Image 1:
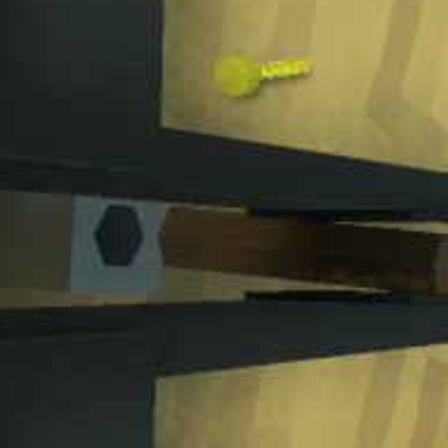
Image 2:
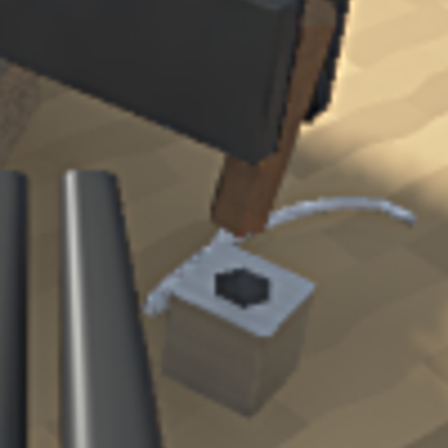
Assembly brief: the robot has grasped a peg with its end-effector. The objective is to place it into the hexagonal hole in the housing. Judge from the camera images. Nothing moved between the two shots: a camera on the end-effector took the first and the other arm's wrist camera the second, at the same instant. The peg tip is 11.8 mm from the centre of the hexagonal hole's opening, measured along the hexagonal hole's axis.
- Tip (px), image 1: (176, 236)
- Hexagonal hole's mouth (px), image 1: (119, 236)
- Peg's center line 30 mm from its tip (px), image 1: (385, 258)
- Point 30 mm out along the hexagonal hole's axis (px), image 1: (304, 249)
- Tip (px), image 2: (238, 216)
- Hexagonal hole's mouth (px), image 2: (243, 287)
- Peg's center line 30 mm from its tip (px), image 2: (289, 57)
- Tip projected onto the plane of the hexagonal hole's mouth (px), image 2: (228, 278)
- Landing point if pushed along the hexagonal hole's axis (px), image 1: (104, 231)
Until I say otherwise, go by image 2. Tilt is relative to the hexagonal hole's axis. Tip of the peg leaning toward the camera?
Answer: No
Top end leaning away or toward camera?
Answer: toward
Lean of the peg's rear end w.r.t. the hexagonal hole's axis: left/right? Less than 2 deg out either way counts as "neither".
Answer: Right
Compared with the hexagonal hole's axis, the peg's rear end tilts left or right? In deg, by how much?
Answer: Right, 7 deg
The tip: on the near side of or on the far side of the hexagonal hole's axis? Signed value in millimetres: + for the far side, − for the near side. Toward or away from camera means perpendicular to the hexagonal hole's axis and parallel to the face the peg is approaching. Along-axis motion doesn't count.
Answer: 1.8
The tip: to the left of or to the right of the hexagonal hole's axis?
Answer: Left
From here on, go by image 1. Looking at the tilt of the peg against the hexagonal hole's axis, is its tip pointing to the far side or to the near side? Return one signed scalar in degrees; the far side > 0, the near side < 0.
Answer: -9
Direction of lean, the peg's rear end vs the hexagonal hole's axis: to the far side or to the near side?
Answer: Far side
